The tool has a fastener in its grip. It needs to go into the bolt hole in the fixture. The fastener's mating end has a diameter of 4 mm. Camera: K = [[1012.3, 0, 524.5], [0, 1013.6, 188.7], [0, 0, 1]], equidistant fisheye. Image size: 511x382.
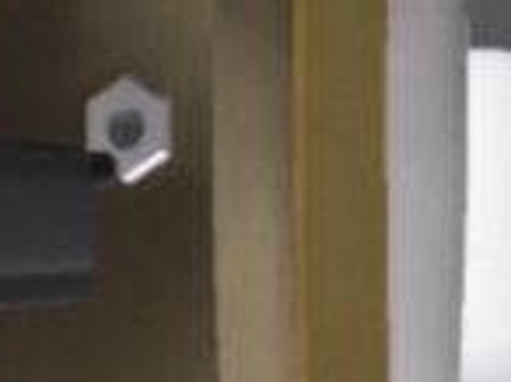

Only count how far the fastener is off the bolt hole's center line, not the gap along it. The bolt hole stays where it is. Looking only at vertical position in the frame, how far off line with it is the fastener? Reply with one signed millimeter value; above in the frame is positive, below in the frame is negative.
-4.2 mm
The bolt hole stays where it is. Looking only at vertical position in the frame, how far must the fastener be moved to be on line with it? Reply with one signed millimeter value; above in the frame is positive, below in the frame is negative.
+4.2 mm
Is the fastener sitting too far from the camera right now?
No
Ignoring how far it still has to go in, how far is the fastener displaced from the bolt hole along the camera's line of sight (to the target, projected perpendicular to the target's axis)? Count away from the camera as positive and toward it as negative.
-1.4 mm
